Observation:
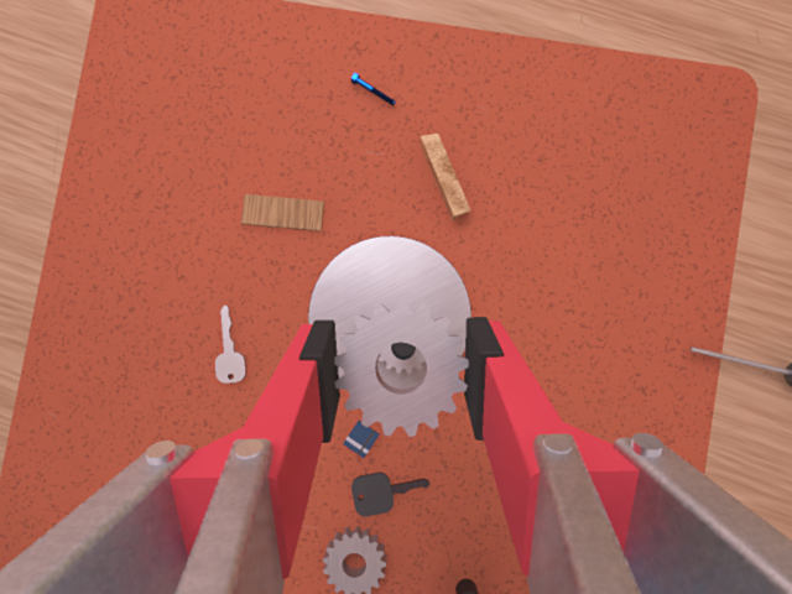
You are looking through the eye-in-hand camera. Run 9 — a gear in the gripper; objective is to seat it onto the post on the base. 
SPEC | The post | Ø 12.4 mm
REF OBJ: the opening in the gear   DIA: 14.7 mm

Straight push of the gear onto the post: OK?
Yes. It's lined up and straight, so slide it straight on.

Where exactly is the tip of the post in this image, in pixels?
[403, 347]

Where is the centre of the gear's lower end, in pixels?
[401, 364]

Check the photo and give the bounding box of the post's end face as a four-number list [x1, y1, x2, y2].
[395, 339, 411, 356]

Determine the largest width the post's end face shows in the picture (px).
17 px

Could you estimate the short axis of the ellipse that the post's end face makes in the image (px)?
17 px

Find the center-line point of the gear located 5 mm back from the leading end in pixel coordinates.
[401, 366]

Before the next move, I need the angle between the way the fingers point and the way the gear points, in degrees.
23°

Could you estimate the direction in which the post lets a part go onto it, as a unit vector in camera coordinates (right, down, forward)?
[0.03, 0.04, 1.00]

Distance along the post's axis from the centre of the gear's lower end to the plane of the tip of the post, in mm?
Unclear when looking along the axis: roughly 71 to 95 mm. A side view would help.

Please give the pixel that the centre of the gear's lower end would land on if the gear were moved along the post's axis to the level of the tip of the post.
[404, 346]
